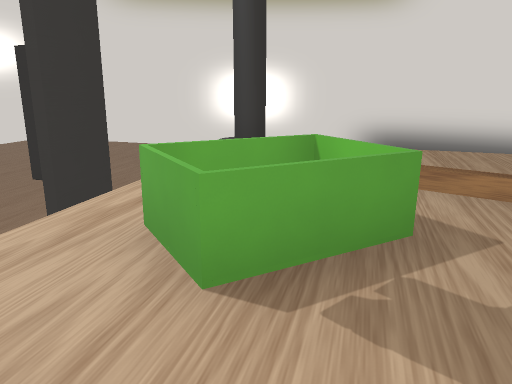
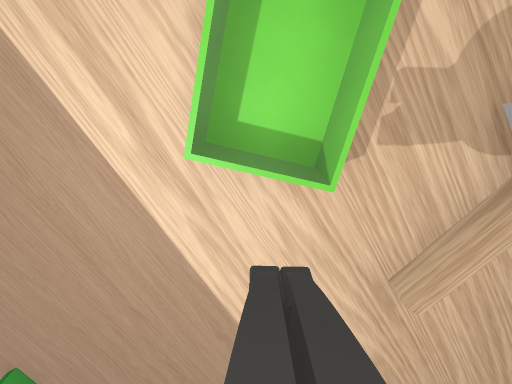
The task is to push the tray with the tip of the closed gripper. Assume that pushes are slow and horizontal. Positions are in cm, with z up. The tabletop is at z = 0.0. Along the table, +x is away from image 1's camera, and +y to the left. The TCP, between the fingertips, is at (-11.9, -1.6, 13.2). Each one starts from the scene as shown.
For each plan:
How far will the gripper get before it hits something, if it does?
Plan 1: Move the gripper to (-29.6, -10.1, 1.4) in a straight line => About 21.0 cm
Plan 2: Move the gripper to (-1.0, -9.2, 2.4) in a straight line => About 13.0 cm
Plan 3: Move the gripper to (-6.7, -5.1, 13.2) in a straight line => All the way
